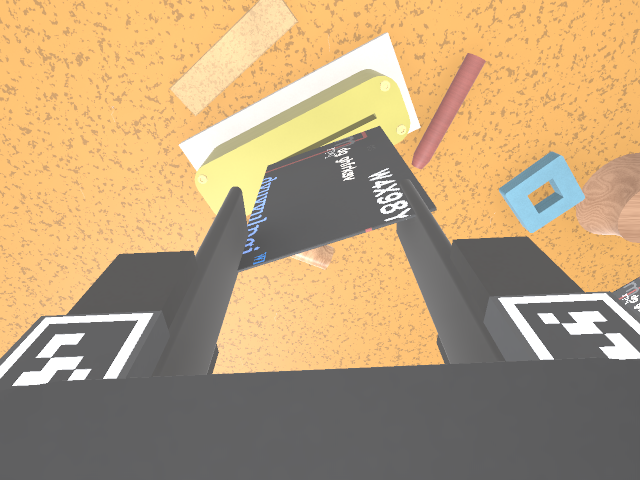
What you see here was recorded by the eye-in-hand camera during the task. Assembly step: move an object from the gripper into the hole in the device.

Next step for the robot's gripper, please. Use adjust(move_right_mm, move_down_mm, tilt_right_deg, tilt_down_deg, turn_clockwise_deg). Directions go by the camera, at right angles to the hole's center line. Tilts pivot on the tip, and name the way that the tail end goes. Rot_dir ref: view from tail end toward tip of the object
adjust(0.1, 0.4, 2, -1, -6)

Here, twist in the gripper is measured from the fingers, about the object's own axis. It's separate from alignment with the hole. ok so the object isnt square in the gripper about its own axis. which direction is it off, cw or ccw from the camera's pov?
ccw

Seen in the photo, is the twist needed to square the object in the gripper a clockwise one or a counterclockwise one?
It's a clockwise twist.

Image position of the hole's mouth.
x=322, y=142

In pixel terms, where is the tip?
x=322, y=146

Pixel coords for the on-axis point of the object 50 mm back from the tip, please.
x=326, y=188

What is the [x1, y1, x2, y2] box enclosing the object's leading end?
[270, 126, 377, 166]

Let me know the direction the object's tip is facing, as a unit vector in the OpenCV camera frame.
[-0.02, -0.49, 0.87]

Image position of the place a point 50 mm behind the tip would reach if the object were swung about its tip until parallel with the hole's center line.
x=330, y=186

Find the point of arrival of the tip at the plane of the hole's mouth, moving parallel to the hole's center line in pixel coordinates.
x=321, y=141
